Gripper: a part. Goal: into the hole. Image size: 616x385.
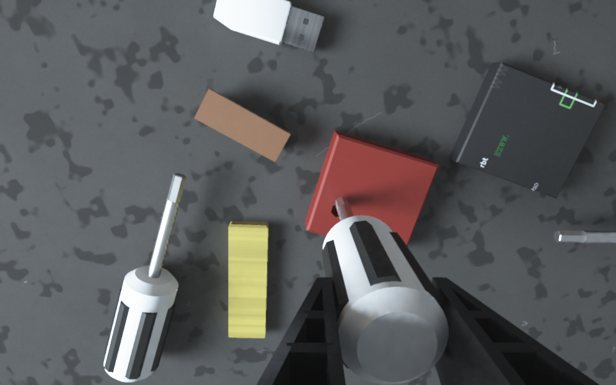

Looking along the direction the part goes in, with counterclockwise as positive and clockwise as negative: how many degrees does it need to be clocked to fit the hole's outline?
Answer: -17°

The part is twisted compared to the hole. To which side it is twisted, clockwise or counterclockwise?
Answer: Counterclockwise

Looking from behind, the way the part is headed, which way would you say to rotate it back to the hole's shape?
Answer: Clockwise.

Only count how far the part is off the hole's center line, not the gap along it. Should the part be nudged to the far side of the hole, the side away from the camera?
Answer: Yes

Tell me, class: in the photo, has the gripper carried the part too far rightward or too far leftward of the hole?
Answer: It has carried it too far rightward.

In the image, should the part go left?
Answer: Yes

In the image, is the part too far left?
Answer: No
